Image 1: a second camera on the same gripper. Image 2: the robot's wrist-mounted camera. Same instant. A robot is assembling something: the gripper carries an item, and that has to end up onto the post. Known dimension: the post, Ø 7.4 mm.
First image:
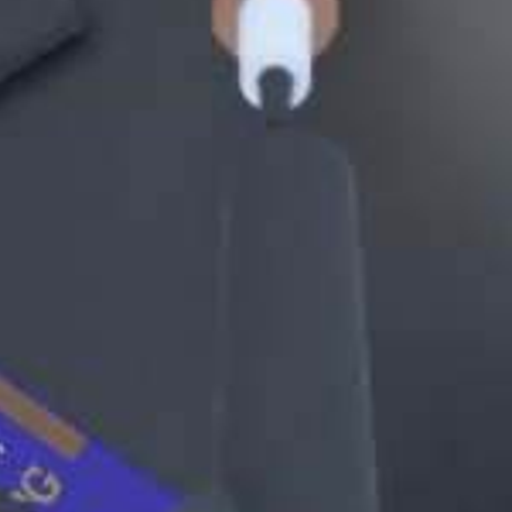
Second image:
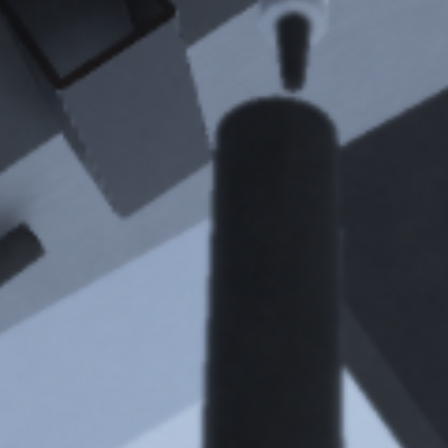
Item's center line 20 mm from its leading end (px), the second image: (274,307)
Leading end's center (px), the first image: (288,180)
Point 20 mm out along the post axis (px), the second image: (292,244)
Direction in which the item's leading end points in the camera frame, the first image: [0.00, -0.74, 0.67]
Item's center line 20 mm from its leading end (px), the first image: (291,324)
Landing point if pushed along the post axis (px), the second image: (277,84)
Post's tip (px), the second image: (293,84)
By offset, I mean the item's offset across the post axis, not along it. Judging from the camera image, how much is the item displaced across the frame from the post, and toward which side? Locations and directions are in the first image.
1.1 mm toward the right
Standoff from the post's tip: 7.0 mm
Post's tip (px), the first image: (276,127)
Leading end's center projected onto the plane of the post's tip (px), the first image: (287,137)
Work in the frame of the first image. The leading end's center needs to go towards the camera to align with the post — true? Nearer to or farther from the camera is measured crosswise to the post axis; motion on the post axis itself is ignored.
Yes
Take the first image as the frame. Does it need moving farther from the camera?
No.
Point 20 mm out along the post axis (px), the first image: (277,259)
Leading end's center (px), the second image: (276,137)
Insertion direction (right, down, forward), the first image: [0.00, -0.74, 0.67]
